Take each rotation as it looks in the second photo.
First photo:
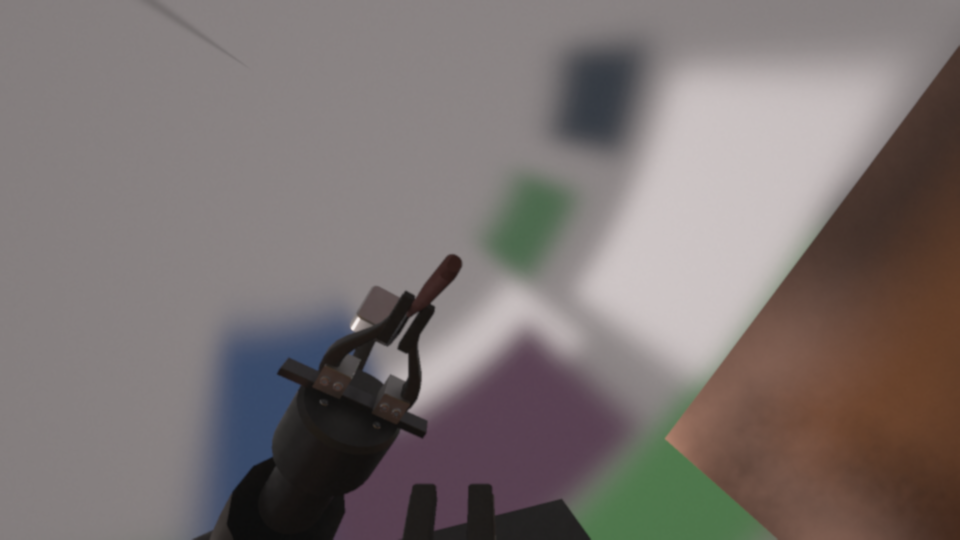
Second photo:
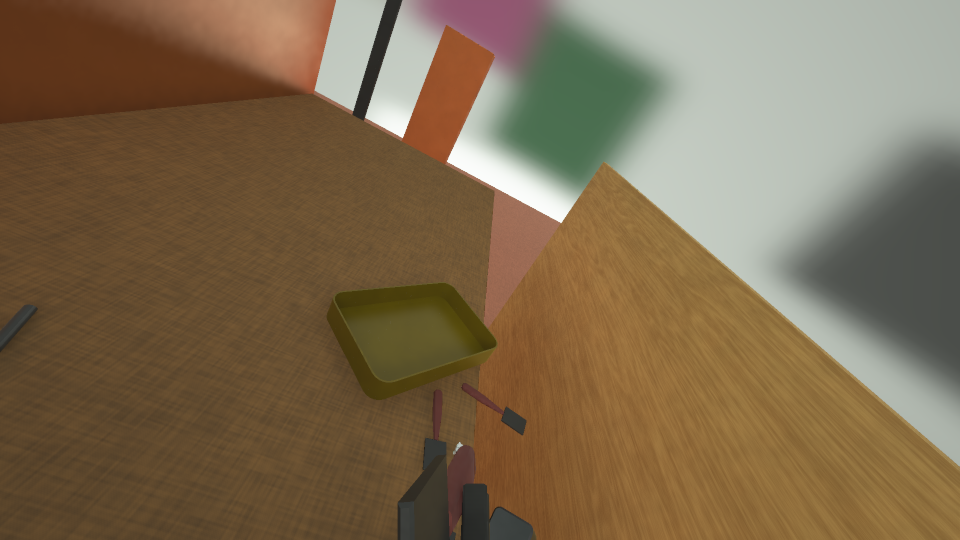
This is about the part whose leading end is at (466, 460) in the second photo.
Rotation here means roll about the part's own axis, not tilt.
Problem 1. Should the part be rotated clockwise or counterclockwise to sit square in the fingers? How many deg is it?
clockwise, 4°
